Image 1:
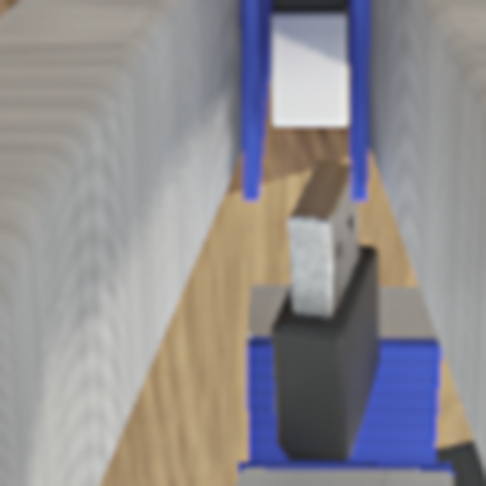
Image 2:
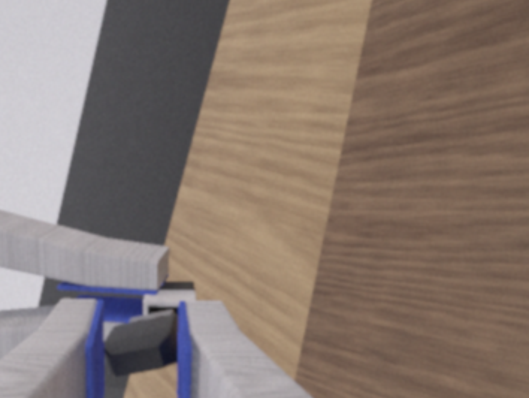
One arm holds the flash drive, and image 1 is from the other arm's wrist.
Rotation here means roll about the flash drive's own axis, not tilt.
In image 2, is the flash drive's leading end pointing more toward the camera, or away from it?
Away
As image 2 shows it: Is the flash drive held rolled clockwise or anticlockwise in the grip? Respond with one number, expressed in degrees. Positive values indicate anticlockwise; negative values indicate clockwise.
14
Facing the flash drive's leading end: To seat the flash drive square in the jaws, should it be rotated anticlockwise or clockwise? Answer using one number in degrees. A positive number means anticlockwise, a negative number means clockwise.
14
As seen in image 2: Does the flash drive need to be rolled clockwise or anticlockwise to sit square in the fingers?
Clockwise
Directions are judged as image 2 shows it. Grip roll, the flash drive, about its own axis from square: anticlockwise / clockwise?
Anticlockwise
